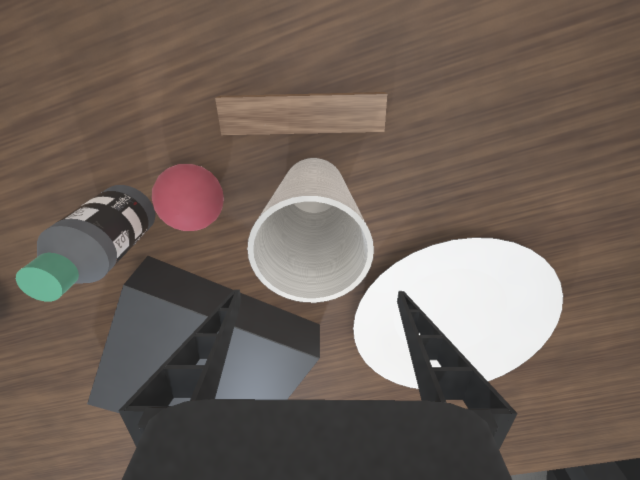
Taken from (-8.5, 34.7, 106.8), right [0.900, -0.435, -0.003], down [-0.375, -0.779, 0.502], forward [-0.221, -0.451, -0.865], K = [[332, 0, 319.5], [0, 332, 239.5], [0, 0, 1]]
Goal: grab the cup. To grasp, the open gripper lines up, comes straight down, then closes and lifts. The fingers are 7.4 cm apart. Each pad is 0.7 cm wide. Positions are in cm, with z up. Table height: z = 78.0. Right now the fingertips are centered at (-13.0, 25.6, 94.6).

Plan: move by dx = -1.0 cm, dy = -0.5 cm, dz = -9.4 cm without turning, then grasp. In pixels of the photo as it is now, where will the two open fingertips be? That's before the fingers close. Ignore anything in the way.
(259, 221) and (360, 222)

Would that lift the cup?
No.

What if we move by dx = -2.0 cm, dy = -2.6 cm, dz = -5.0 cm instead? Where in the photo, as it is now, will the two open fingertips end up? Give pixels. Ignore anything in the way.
(252, 283) and (365, 283)

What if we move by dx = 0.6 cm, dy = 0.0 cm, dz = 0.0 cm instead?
(250, 290) and (408, 292)
